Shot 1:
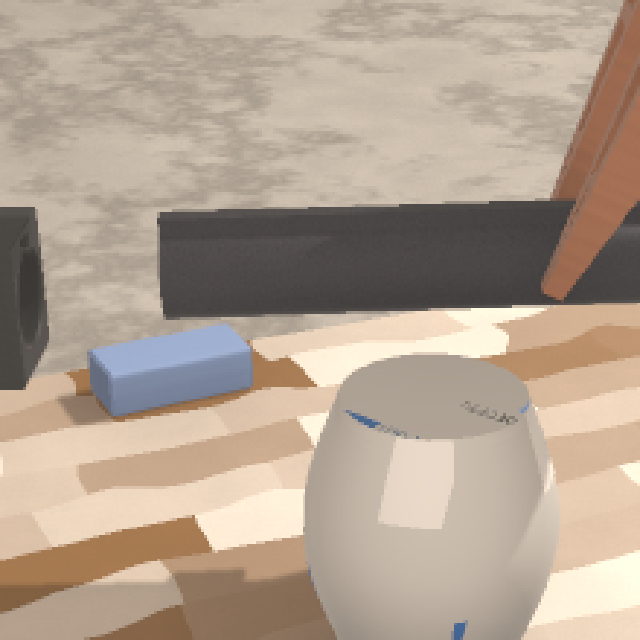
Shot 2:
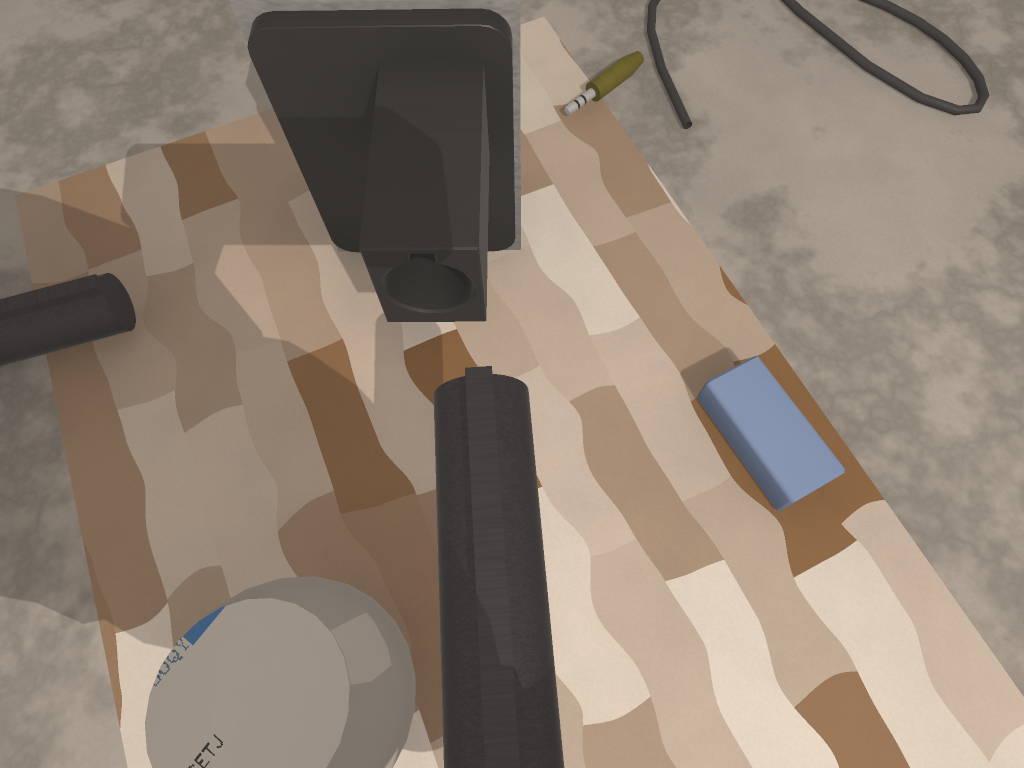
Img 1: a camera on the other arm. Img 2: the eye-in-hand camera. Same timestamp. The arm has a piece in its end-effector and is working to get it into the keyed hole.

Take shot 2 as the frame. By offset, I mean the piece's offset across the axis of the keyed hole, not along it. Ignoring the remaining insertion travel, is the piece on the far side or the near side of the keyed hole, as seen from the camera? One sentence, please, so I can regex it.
It is on the near side.
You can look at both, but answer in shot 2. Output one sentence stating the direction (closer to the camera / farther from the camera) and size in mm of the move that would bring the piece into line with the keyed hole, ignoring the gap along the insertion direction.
Move it 2.0 mm farther from the camera.
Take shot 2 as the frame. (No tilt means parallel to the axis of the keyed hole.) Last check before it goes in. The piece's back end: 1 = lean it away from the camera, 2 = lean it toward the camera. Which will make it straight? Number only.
1
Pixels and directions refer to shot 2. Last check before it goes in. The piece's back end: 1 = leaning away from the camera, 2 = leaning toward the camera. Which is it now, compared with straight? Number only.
2
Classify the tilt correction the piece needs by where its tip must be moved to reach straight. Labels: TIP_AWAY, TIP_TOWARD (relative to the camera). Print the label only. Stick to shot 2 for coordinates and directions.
TIP_TOWARD
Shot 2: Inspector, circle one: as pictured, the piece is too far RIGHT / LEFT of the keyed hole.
Right
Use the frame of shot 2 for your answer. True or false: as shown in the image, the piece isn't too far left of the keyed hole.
True
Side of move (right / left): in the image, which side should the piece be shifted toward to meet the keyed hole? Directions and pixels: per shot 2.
Left
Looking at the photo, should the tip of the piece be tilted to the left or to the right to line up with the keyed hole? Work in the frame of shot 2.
To the right.
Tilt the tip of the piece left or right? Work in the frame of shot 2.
Right
